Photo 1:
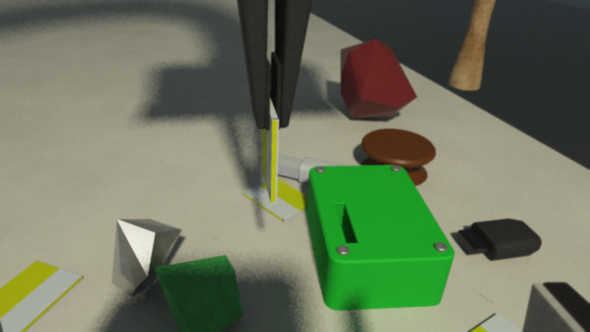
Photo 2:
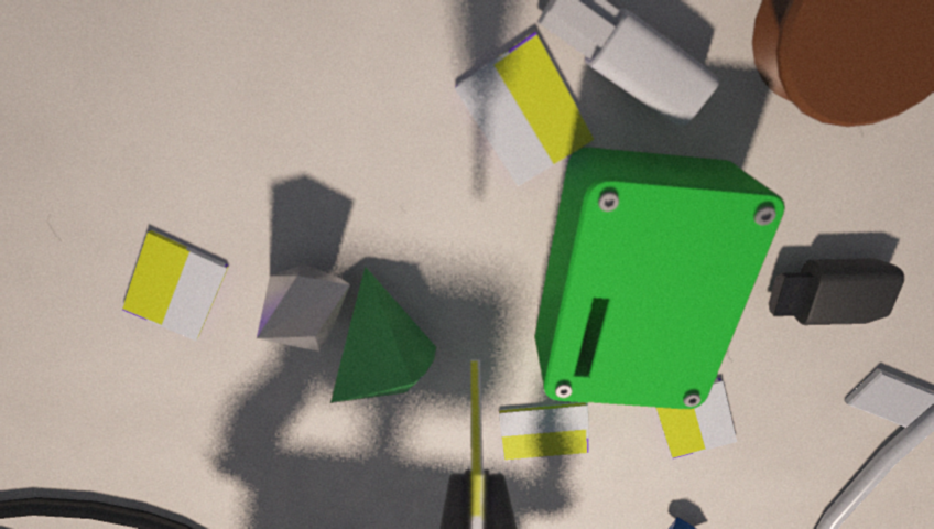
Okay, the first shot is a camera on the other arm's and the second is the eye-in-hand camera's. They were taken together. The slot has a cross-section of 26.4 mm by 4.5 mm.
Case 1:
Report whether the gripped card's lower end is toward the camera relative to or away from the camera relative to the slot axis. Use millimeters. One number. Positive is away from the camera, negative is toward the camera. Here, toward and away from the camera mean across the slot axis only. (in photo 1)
-10

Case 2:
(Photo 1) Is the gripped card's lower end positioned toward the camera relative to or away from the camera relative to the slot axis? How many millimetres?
10 mm toward

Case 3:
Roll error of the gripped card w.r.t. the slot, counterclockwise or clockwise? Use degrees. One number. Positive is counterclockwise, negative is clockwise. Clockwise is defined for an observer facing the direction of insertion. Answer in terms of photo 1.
5.4

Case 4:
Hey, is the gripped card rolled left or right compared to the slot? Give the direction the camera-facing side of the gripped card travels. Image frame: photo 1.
Right

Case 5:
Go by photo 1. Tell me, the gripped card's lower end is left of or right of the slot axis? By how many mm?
31 mm left

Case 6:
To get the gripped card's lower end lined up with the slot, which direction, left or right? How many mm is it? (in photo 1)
31 mm right

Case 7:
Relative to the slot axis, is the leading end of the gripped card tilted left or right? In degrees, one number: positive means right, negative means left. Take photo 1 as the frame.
0.0
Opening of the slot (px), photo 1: (345,221)
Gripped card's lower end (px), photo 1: (268,185)
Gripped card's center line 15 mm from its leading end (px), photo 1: (269,149)
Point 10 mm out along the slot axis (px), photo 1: (347,201)
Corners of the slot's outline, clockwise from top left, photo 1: (334,203), (344,202), (357,242), (346,242)
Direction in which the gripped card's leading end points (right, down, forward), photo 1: [-0.04, 0.86, 0.51]
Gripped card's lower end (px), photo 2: (475,398)
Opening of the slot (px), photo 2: (591,339)
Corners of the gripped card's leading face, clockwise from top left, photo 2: (470,359), (479,359), (478,434), (470,434)
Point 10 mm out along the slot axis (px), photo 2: (599,362)
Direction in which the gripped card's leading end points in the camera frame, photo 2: [0.00, -0.48, 0.88]
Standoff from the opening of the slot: 21 mm
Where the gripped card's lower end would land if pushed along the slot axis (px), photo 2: (473,344)
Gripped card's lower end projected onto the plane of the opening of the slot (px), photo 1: (268,231)
